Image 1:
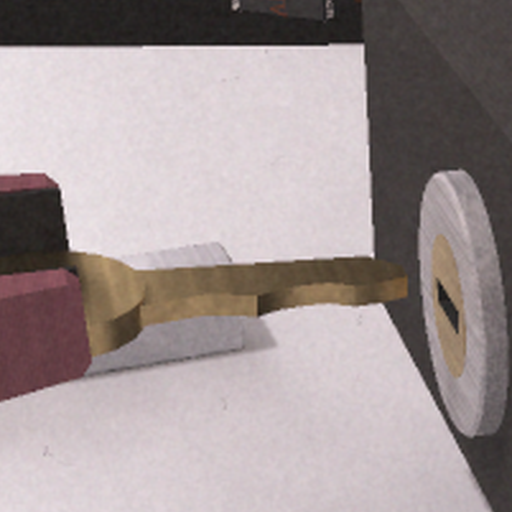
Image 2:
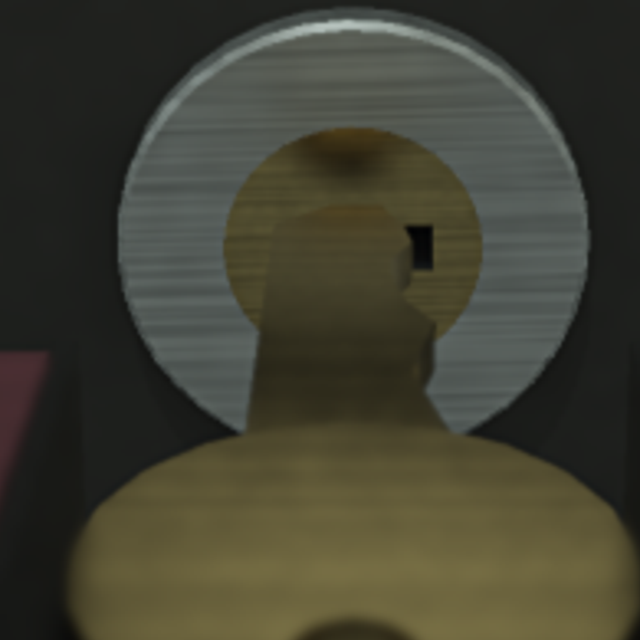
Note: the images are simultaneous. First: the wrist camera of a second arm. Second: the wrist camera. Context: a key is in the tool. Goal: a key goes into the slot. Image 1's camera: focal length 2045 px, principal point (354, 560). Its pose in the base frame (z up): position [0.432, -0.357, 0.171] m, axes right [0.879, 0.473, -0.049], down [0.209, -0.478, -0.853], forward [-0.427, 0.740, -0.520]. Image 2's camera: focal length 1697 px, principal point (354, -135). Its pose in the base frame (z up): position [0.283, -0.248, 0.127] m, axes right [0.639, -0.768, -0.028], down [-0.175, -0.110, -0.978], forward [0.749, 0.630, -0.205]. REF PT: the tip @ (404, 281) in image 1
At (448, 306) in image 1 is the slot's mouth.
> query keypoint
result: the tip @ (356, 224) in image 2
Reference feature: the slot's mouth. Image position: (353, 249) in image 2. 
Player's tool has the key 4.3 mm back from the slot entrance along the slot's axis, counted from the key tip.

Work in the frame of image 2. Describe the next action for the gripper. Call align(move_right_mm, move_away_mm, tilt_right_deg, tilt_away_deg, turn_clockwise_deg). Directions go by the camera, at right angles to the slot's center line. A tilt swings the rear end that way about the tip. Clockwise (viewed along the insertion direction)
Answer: align(-0.2, 3.4, 0, 4, -2)
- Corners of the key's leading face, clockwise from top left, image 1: (402, 265), (407, 276), (407, 296), (401, 286)
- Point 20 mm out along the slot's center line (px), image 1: (247, 332)
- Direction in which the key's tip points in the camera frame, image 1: [0.98, -0.09, 0.18]
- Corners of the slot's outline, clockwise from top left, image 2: (272, 228), (432, 224), (433, 270), (274, 274)
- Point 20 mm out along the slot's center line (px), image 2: (352, 447)
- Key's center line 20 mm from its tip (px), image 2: (355, 399)
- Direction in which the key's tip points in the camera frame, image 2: [0.00, -0.14, 0.99]
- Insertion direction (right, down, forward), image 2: [0.00, -0.21, 0.98]
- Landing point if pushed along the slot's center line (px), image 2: (356, 191)
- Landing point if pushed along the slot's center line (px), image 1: (448, 275)
